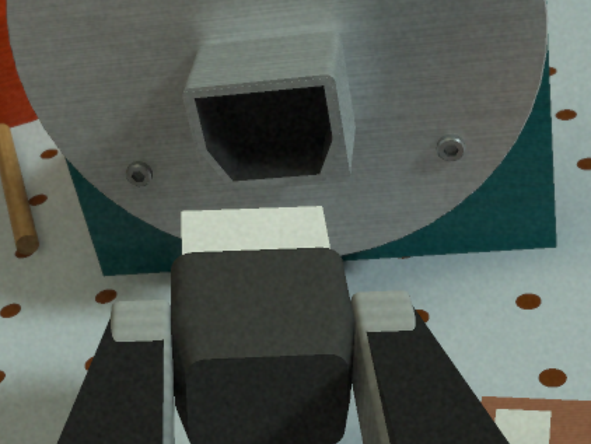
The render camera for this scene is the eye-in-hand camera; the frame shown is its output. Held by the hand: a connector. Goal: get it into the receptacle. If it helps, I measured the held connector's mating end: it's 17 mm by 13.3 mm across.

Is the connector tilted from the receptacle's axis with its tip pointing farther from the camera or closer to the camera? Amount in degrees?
Farther, 3.1°
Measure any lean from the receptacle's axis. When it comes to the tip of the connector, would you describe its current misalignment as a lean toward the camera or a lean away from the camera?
Away
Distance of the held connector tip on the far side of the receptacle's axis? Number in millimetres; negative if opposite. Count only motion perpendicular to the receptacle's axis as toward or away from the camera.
+4.5
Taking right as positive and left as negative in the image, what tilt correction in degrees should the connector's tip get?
10.4°
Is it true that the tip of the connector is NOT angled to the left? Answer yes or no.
no
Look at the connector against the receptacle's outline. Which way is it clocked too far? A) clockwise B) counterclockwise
A
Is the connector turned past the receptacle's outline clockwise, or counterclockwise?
clockwise
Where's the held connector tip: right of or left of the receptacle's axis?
Right
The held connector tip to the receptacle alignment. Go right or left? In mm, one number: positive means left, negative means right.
+1.2
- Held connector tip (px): x=251, y=251
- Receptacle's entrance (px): x=267, y=135
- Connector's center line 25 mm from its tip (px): x=265, y=391
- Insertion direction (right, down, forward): [0.14, -0.60, 0.79]
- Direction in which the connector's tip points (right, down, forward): [-0.05, -0.58, 0.81]
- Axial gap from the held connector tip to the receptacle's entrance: 19.4 mm
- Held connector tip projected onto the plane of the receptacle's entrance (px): x=270, y=164
